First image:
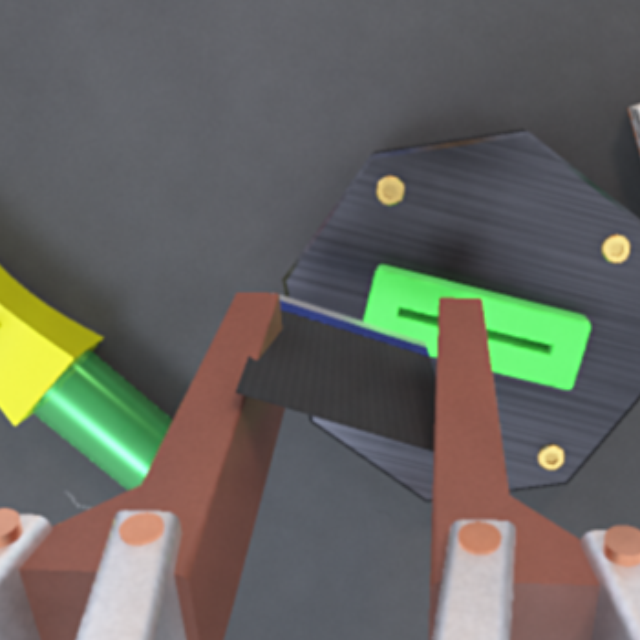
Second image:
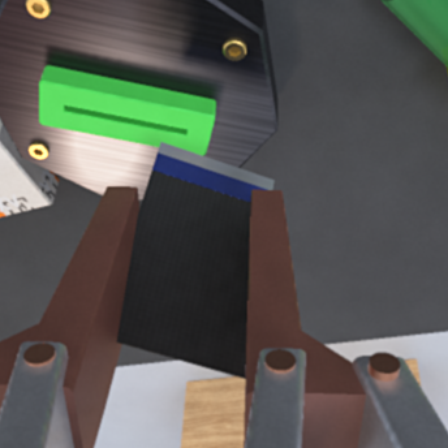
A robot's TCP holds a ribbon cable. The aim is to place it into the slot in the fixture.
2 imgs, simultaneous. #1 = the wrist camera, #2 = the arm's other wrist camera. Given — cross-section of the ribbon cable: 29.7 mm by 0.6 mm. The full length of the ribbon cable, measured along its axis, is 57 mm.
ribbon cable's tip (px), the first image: (349, 318)
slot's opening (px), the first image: (475, 331)
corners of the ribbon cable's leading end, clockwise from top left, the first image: (275, 293), (422, 340), (421, 343), (274, 296)
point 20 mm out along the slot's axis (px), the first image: (478, 357)
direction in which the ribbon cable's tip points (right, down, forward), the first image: [-0.08, -0.30, 0.95]
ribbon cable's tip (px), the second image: (218, 161)
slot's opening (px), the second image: (126, 121)
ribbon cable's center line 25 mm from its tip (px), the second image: (201, 236)
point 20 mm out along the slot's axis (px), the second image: (114, 176)
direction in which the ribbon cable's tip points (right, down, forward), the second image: [0.13, -0.76, 0.64]
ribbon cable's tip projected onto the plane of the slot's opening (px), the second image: (220, 135)
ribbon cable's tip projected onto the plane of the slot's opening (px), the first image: (354, 307)
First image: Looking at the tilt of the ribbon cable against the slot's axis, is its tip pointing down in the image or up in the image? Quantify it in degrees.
1° up
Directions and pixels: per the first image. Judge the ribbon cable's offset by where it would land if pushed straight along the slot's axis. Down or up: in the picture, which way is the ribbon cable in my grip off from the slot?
up
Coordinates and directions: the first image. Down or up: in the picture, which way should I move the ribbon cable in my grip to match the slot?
down
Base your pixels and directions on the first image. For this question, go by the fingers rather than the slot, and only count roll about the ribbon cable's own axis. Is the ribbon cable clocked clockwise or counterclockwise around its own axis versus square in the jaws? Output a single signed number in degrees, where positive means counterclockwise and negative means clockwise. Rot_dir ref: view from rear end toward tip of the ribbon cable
-18
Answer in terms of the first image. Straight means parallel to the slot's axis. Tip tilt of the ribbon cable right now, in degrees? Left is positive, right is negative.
+6°
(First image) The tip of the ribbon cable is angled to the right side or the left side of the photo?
It is angled to the left side.
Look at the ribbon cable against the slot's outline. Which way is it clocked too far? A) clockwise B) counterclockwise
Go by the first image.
A
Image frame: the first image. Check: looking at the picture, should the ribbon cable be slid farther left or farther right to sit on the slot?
Farther right
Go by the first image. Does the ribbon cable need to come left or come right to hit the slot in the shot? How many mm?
Right, 23.6 mm
